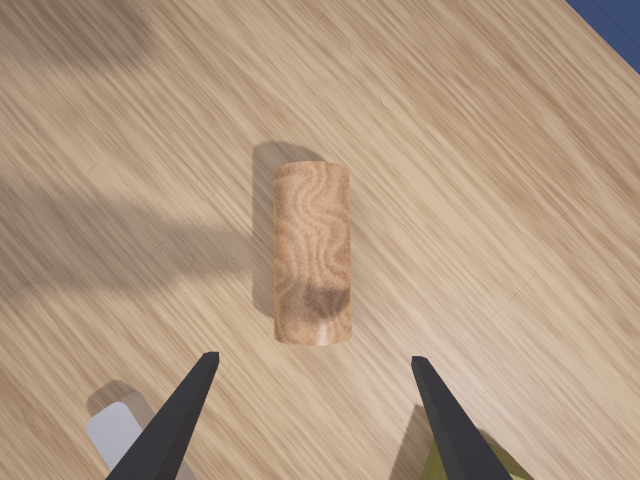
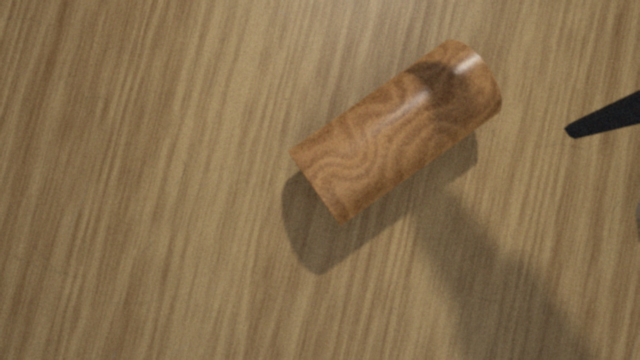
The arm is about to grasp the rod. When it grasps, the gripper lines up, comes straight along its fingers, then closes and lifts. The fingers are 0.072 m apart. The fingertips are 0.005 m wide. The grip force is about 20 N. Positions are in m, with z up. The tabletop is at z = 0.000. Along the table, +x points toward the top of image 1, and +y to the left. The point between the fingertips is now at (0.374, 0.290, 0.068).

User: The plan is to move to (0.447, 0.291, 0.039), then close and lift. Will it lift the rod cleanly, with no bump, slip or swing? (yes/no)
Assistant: no

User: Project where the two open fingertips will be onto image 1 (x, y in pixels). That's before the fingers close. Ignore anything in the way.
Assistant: (238, 182) and (387, 186)

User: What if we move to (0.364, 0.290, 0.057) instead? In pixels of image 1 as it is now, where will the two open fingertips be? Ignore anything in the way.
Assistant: (226, 372) and (404, 376)

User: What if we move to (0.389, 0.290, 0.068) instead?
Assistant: (220, 315) and (410, 320)
